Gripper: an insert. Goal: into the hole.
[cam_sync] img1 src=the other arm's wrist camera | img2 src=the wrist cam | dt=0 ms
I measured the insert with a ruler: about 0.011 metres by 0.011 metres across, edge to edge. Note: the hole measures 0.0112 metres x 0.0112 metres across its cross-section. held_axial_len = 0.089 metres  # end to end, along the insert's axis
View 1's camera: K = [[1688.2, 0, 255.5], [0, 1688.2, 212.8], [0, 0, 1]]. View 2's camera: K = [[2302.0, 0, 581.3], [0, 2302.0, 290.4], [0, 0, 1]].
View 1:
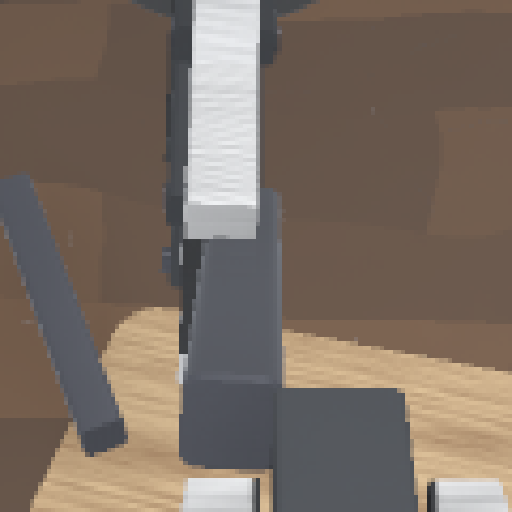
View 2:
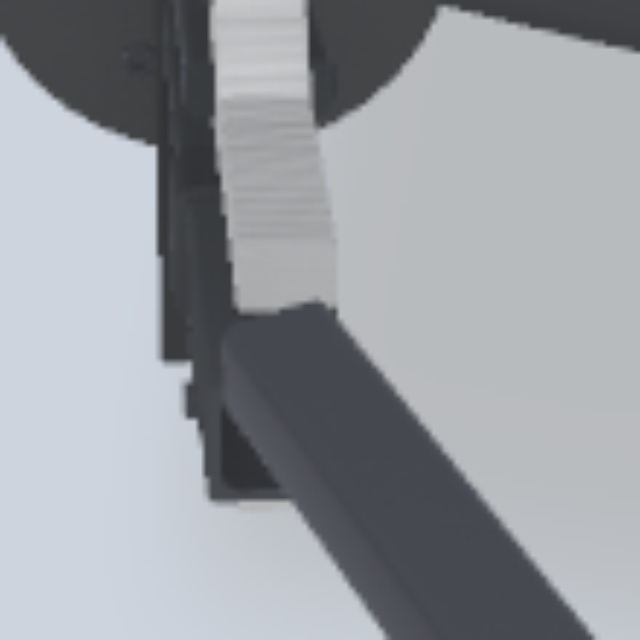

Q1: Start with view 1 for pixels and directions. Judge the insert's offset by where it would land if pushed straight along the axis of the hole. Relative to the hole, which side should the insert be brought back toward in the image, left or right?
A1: Right
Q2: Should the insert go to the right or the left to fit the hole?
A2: It should go to the right.
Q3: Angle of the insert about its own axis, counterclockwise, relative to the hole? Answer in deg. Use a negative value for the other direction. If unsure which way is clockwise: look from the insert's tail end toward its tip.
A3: 3
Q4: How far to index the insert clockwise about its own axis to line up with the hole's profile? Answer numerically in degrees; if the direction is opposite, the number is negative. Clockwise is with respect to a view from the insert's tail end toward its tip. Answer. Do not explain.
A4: 3
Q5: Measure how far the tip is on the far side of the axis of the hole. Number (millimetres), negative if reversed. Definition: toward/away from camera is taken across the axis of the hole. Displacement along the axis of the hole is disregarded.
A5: -1
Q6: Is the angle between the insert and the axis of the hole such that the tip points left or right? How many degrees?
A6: 0°
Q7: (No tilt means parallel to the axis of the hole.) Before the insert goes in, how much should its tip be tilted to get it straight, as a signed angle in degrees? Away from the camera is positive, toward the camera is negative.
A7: +18°
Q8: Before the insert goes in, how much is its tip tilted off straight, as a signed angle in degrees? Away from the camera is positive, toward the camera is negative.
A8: -18°
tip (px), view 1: (230, 424)
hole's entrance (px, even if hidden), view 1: (337, 440)
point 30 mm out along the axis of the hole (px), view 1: (327, 280)
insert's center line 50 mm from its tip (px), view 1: (239, 290)
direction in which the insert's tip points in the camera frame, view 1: [-0.01, 0.24, -0.97]
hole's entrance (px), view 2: (279, 442)
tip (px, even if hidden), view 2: (275, 355)
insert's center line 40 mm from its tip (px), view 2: (468, 611)
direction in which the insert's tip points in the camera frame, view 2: [-0.49, -0.50, 0.71]
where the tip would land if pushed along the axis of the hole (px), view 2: (273, 345)
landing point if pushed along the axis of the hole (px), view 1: (230, 435)
